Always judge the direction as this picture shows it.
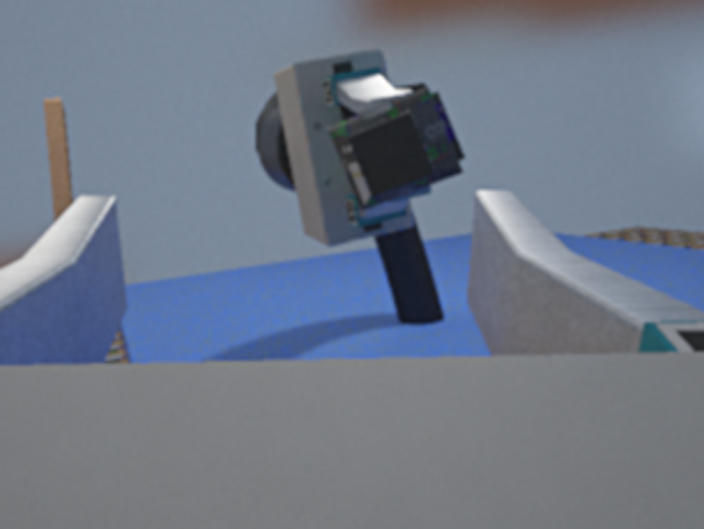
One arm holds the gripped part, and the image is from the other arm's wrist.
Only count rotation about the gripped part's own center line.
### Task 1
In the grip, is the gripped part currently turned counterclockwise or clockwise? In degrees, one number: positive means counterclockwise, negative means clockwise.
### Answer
+12.0
